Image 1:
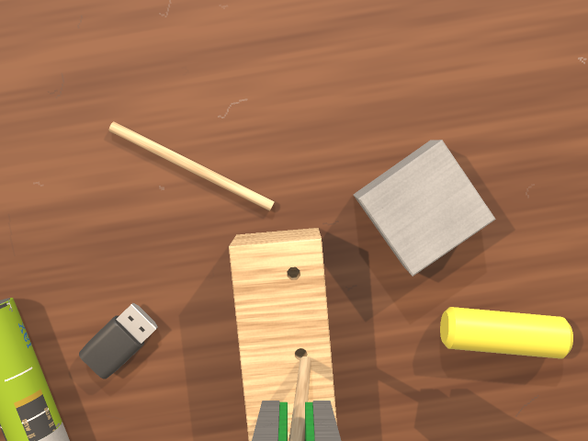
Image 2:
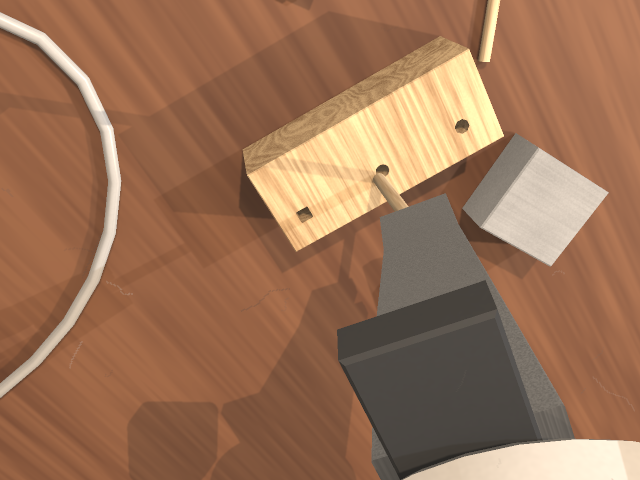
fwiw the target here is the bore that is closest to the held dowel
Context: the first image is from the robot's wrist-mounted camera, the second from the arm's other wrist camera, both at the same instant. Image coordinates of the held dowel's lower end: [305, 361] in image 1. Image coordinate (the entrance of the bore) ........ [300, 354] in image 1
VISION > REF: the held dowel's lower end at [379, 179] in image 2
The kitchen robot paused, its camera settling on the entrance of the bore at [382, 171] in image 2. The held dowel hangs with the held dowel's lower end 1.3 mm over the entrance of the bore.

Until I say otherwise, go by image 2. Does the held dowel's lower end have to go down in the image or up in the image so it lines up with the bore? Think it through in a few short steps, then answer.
Tip at [379, 179], bore at [382, 171]
Gap along the axis ≈ 1.3 mm
Pushed straight in, it lands at [378, 177]
Its miss has a component of 6.5 px down in the image
Scale that way ≈ 2.81 px/mm
Offset = 6.5 / 2.81 = 2.3 mm
Final answer: up

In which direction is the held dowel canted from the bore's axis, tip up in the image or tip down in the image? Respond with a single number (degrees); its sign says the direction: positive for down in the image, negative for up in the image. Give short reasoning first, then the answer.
Tip at [379, 179]
20 mm back along its center line: [393, 198]
If it were straight, that would be at [394, 201]
The difference has a component of 3.2 px up in the image
At about 3.03 px/mm, that's 3.2 / 3.03 = 1.1 mm
Its rear end leans asin(1.1 / 20) = 3° that way, so its tip points down in the image
Final answer: 3
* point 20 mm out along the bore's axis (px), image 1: [301, 375]
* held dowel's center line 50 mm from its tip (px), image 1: [298, 427]
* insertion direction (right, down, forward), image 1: [0.00, -0.13, 0.99]
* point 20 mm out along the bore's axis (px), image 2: [398, 192]
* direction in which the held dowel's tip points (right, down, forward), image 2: [-0.13, -0.38, 0.92]
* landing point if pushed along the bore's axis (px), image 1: [305, 360]
